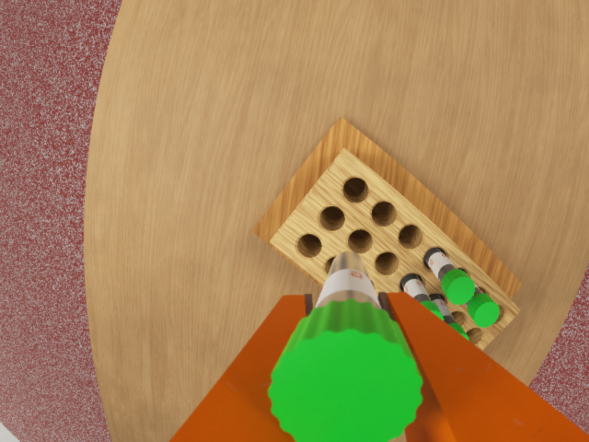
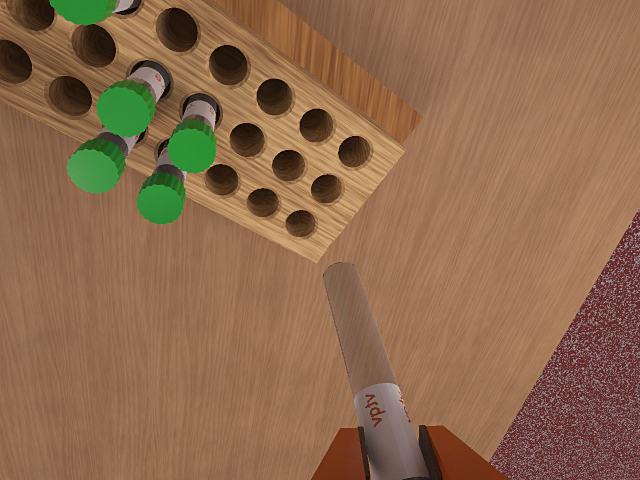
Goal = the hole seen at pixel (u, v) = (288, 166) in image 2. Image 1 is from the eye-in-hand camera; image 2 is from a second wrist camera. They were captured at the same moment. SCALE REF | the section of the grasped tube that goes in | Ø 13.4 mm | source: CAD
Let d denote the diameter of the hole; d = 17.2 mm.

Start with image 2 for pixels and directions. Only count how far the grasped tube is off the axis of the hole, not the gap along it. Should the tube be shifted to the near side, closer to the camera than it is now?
Yes
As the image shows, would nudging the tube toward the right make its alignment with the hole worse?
Yes
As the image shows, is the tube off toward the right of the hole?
Yes
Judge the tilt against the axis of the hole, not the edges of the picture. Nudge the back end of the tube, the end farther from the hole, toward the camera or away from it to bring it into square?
Toward the camera
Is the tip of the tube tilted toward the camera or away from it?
toward
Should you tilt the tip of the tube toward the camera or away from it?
away
